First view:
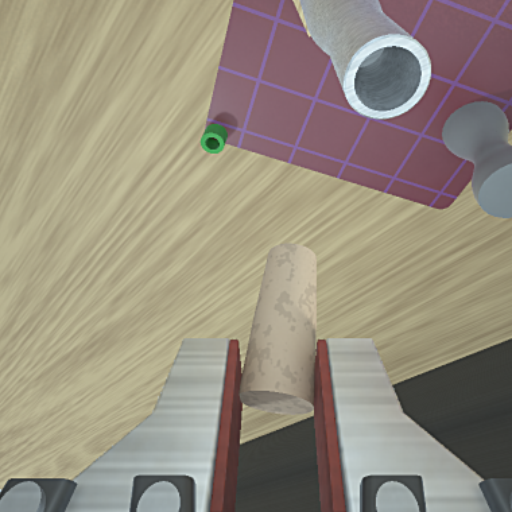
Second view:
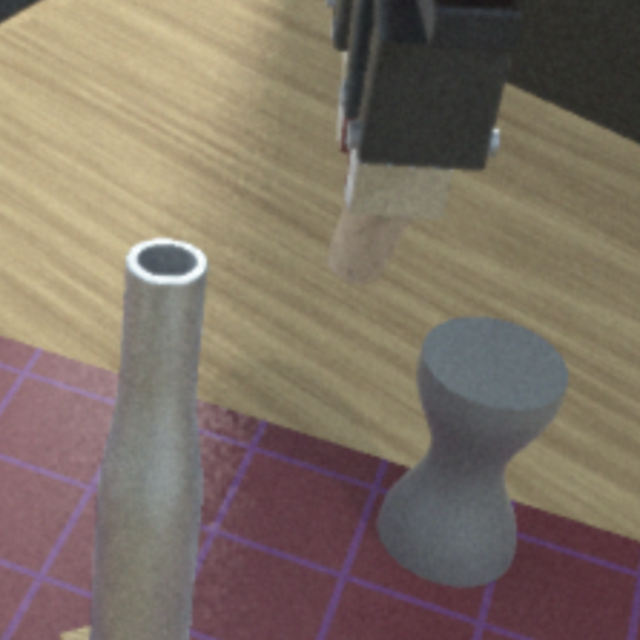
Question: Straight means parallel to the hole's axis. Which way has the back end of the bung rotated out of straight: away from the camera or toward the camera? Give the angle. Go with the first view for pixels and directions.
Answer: Away from the camera, 8.5°

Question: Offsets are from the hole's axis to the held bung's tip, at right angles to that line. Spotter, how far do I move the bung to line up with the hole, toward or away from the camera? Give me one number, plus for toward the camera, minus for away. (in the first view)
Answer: +28.3 mm

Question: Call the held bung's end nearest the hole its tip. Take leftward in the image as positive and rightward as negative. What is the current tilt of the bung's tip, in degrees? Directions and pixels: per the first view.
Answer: -10.0°

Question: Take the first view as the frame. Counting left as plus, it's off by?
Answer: 26.9 mm

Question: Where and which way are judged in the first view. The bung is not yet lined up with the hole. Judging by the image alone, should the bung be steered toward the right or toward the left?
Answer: Toward the right
